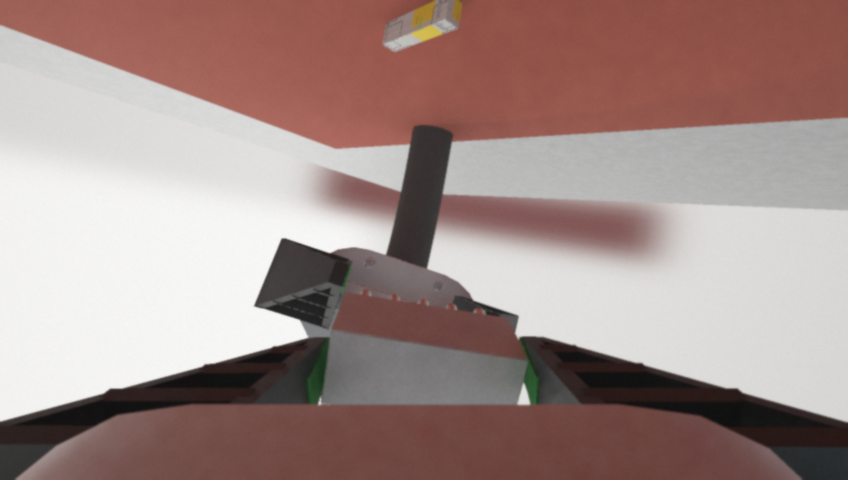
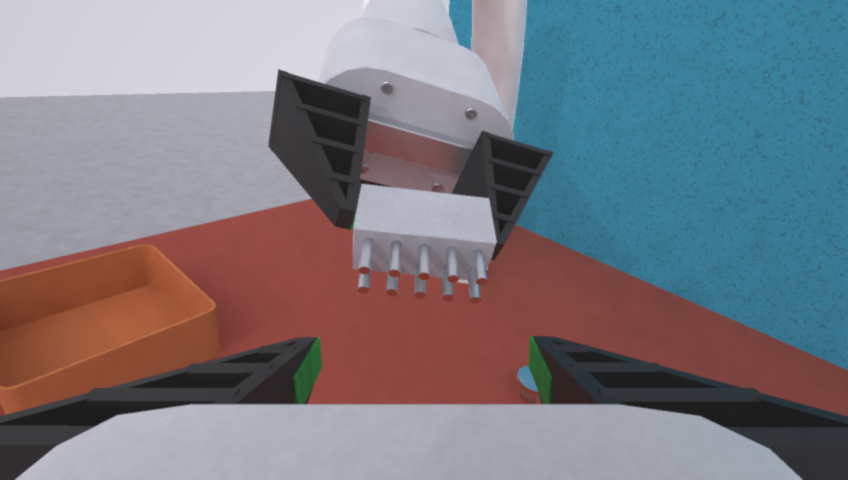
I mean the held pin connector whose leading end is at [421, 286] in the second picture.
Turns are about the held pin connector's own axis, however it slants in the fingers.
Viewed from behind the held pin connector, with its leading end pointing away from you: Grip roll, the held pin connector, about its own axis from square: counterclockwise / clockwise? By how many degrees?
clockwise, 12°

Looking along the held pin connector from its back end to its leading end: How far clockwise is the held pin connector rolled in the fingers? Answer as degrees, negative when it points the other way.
12

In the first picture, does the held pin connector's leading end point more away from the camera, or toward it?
away

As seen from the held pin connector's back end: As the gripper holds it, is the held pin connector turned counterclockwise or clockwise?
clockwise

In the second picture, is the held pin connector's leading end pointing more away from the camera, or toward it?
toward
